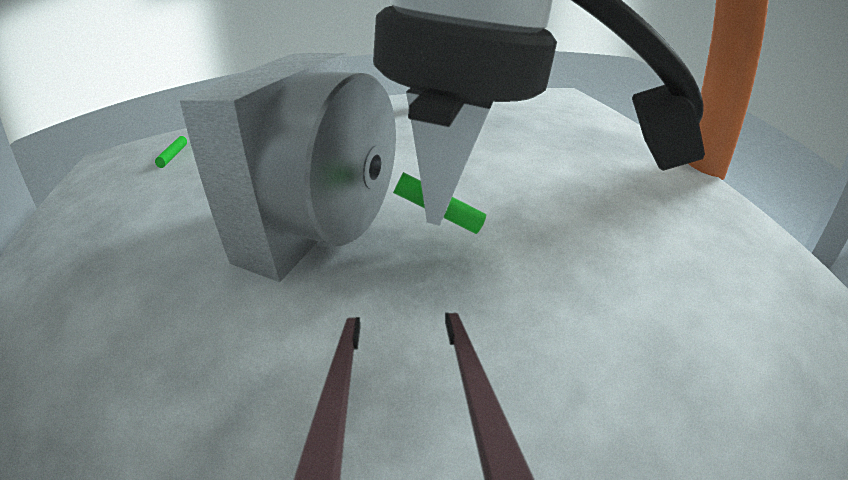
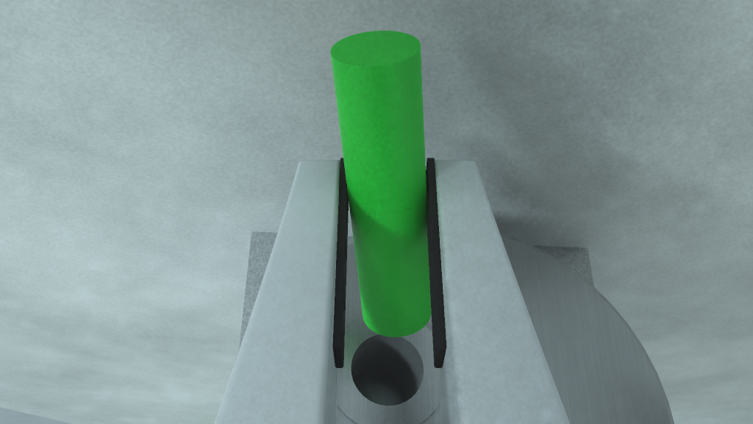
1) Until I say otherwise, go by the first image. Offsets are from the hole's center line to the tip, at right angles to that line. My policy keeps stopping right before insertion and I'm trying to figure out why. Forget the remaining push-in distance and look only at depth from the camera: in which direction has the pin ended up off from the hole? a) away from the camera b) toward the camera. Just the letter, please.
a
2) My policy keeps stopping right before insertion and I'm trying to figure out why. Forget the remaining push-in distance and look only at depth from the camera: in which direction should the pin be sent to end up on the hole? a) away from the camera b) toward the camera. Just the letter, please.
b
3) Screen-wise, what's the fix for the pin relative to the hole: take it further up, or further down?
Take it further up on the screen.
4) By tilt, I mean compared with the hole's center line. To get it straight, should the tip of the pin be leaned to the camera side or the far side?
Lean it 22° to the far side.
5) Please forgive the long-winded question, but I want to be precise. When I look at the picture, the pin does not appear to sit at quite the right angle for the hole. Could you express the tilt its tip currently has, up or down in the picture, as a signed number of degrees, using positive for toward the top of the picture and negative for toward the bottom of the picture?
+16°
